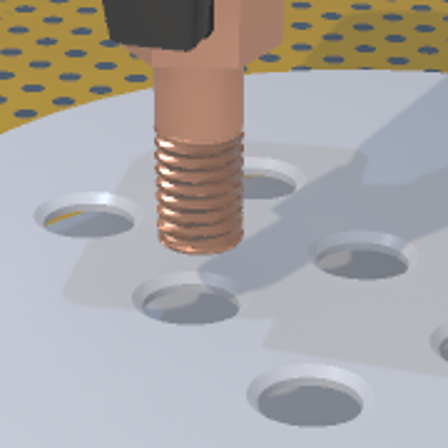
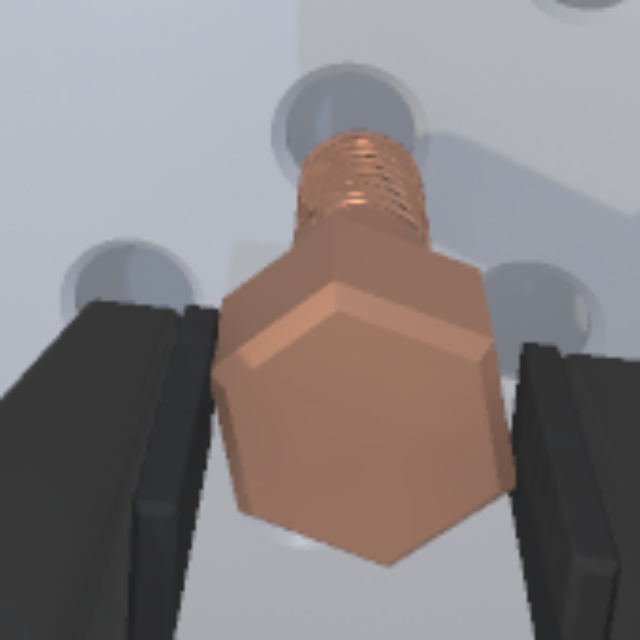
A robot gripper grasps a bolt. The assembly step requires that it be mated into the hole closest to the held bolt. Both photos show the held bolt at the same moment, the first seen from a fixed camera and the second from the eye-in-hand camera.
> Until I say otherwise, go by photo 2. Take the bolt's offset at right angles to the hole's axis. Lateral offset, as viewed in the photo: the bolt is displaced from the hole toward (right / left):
Right

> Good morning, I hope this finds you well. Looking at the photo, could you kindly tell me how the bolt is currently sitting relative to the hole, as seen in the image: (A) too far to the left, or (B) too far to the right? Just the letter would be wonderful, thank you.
B

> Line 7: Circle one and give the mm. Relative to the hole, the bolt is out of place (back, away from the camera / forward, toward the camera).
Back, away from the camera, 1 mm

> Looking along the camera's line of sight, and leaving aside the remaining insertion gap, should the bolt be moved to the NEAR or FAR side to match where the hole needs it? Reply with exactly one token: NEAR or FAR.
NEAR

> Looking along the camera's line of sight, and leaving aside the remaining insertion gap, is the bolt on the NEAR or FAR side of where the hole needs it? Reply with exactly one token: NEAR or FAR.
FAR
